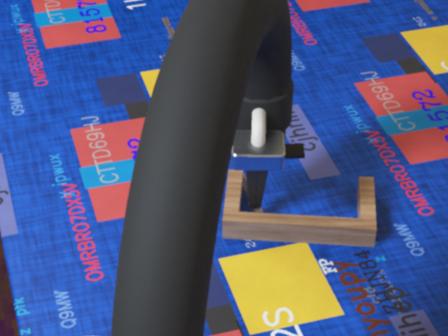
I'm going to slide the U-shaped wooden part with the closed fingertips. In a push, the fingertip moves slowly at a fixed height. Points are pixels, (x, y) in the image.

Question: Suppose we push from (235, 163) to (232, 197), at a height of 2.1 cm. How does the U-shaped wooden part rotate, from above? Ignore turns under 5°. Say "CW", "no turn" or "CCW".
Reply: CCW
